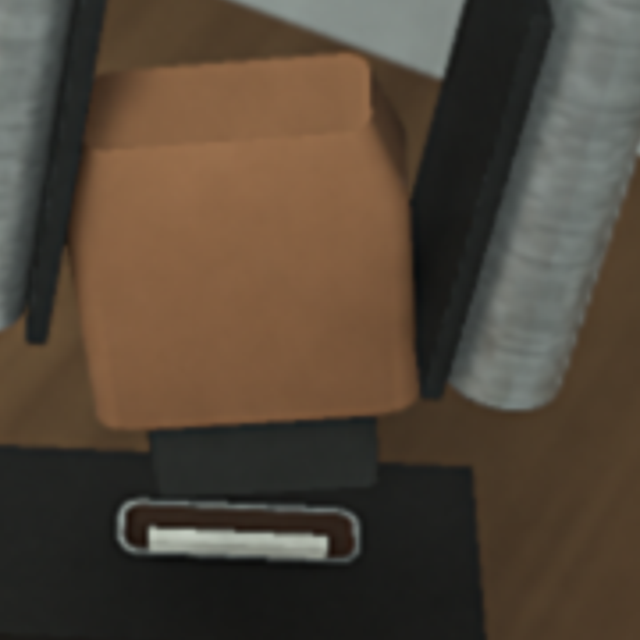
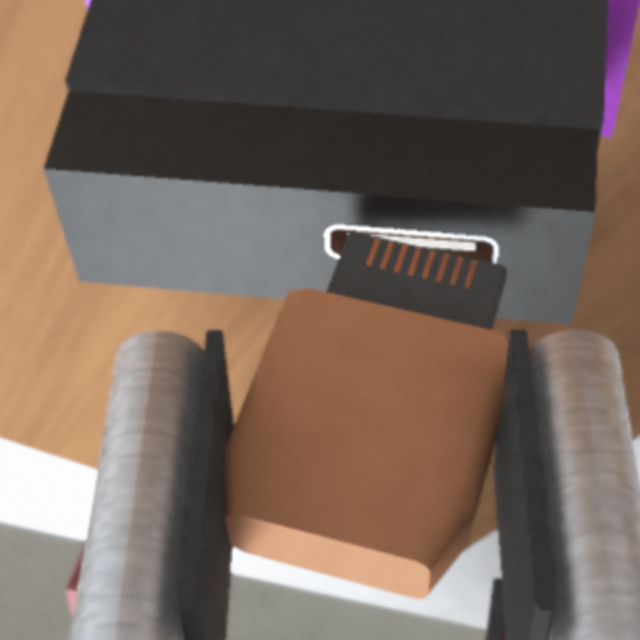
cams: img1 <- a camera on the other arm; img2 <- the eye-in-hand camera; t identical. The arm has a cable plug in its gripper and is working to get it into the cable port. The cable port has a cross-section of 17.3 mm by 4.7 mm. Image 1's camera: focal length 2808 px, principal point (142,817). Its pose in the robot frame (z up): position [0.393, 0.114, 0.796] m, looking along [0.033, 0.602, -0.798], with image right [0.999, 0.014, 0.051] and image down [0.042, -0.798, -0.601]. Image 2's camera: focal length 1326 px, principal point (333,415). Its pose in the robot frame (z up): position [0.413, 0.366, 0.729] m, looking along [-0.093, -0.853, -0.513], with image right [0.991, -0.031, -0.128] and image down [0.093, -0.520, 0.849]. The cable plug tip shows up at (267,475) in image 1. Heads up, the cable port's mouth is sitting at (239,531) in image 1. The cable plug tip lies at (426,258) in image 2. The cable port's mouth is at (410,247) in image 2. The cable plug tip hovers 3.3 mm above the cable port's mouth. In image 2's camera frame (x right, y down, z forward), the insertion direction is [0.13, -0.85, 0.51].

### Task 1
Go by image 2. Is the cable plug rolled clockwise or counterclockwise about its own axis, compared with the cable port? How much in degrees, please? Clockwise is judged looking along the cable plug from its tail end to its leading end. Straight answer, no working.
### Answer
1 degree clockwise

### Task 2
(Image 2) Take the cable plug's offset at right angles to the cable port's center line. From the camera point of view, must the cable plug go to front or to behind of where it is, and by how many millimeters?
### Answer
To behind, 2.8 mm

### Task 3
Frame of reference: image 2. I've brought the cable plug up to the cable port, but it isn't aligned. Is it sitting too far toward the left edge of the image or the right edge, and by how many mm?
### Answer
The right edge, 1.7 mm

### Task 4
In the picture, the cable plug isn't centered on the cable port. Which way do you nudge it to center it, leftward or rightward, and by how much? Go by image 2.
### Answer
Leftward, 1.7 mm

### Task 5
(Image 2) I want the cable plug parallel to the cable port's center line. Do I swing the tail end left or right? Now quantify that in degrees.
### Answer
9 degrees right
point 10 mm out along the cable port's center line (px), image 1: (250,436)
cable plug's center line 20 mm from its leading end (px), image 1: (245,272)
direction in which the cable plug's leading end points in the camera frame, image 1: [0.11, 0.60, 0.79]
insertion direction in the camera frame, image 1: [-0.05, 0.60, 0.80]
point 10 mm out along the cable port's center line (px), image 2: (401,325)
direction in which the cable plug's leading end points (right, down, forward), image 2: [0.29, -0.82, 0.49]
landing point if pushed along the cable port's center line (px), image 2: (429,232)
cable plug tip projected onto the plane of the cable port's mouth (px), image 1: (263,506)
